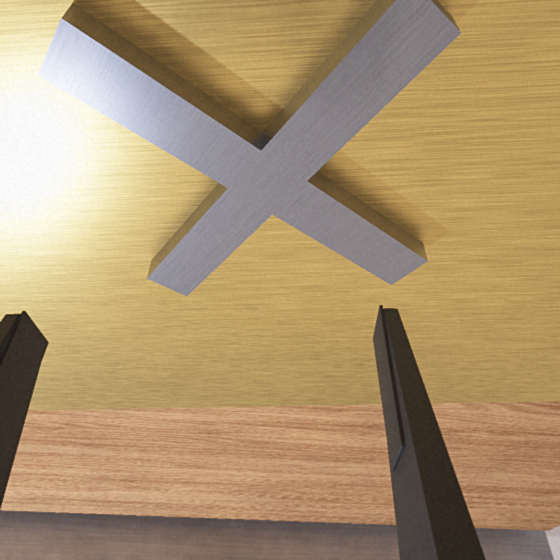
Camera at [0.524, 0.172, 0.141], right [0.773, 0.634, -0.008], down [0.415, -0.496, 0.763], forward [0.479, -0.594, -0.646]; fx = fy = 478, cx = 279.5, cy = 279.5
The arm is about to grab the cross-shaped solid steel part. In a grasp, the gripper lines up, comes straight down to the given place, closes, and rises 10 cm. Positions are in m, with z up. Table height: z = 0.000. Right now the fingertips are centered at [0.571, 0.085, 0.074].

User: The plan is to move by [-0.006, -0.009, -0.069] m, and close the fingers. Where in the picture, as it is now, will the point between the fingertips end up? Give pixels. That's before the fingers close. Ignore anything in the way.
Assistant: [199, 165]

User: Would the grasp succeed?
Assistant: No.
